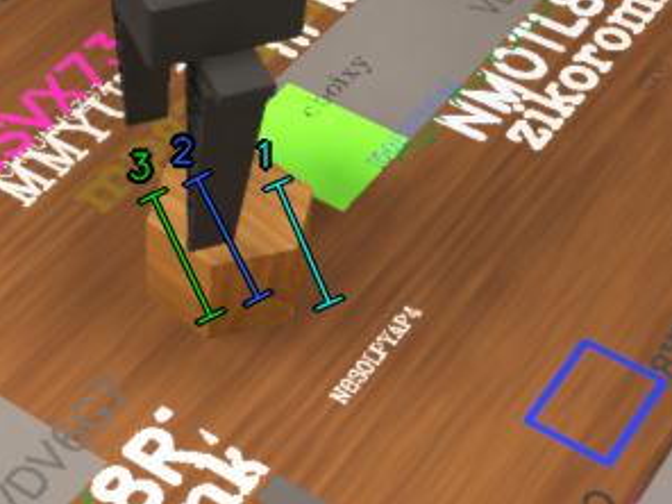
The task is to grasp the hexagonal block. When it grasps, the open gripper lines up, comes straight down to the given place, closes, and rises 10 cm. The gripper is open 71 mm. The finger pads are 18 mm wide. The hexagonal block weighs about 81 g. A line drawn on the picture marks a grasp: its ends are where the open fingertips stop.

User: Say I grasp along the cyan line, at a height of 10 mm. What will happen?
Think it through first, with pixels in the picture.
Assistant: Open fingertips: (277, 184) and (329, 303)
Way in: clear.
The fingers overlap it by 33 mm from their tips.
They meet a corner or a slope.
That's too steep for friction to hold.
Answer: It slips out as the fingers close.
